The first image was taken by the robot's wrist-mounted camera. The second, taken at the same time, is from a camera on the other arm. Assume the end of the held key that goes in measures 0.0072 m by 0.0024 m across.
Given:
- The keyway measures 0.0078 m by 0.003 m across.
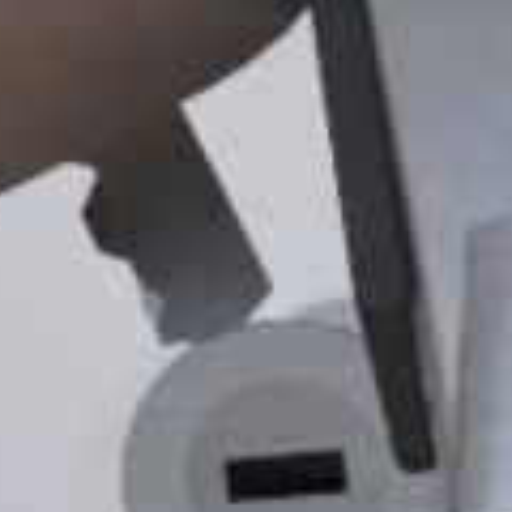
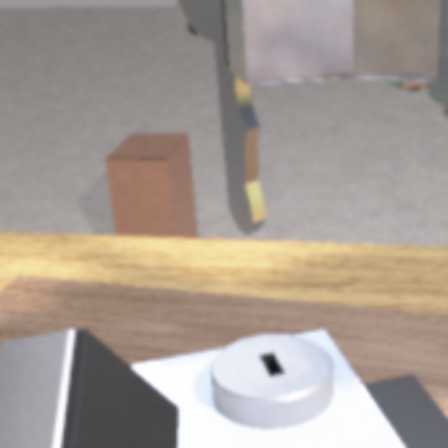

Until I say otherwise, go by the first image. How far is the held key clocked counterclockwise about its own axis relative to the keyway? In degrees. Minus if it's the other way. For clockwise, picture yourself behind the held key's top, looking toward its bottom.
20
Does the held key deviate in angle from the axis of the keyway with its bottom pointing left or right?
Right
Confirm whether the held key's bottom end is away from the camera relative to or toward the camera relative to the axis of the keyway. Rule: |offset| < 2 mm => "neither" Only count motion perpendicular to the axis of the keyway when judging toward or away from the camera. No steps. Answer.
Away
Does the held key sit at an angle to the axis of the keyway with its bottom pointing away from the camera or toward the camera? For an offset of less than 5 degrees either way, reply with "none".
none
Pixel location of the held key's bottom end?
x=215, y=316
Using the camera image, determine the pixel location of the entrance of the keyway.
x=285, y=476
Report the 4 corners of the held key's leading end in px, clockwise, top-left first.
x=189, y=307, x=223, y=290, x=242, y=326, x=208, y=343
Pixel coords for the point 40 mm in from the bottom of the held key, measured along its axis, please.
x=41, y=18
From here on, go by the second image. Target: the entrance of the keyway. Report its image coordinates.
x=271, y=364
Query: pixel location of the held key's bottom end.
x=248, y=230
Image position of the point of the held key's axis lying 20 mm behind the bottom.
x=239, y=110
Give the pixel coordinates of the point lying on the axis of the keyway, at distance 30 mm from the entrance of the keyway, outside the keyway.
x=262, y=206
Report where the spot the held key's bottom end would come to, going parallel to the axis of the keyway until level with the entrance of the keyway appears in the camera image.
x=258, y=368
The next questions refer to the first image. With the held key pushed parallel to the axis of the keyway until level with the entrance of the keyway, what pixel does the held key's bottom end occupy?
x=275, y=438
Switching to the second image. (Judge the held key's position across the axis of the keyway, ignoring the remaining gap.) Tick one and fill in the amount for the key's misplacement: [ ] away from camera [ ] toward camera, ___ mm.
Toward camera, 0.9 mm
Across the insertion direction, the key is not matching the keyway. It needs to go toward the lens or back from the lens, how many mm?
Back from the lens, 0.9 mm.
